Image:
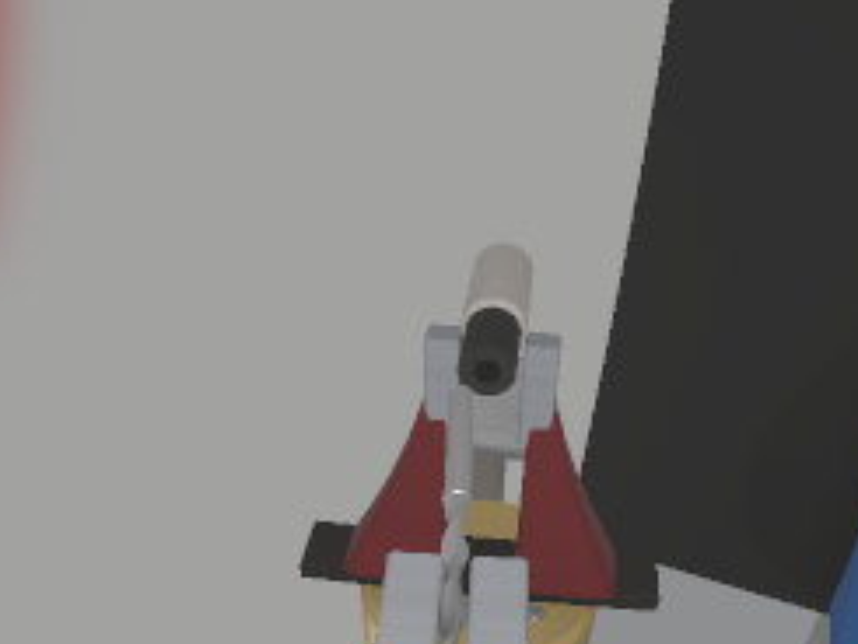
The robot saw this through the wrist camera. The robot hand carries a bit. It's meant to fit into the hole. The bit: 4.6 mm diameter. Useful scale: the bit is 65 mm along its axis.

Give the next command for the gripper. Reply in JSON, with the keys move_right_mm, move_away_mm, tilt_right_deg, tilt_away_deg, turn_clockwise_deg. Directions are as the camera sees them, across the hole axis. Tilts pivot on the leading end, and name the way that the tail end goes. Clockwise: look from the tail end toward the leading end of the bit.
{"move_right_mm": 4.4, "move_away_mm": 8.1, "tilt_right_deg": -5, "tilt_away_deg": -2, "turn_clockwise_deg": 0}
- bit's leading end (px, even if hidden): (461, 393)
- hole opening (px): (486, 371)
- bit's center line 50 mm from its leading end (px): (453, 599)
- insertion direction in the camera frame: [0.11, -0.61, 0.78]
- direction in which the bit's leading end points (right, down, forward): [0.02, -0.66, 0.75]
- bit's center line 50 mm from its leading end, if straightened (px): (423, 586)
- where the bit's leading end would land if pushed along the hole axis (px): (472, 336)
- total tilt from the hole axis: 5.9°
